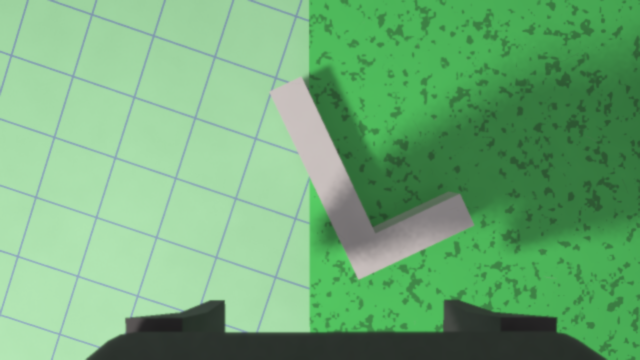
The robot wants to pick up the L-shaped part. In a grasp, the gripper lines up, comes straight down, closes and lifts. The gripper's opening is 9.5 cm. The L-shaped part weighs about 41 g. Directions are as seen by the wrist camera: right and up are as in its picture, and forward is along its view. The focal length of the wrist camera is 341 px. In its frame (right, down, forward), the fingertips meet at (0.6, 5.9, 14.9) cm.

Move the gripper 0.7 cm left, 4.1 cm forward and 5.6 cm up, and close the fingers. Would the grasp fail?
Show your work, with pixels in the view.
Open fingertips: (233, 185) and (404, 186)
Their height above the table: 0.4 cm
Way in: clear.
The fingers overlap it by 1.2 cm from their tips.
Width at the pads: 2.7 cm
Once gripped, the pads press on it head-on.
Weight: about 41 g
Center of mass: (358, 193), 1.4 cm horizontally from the middle of where it's gripped
The pads can hold that.
Answer: No.

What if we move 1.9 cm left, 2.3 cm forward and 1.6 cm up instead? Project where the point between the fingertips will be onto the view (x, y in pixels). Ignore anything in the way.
(294, 266)

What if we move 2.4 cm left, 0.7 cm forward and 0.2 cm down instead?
(280, 315)

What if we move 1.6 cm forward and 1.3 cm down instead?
(333, 329)
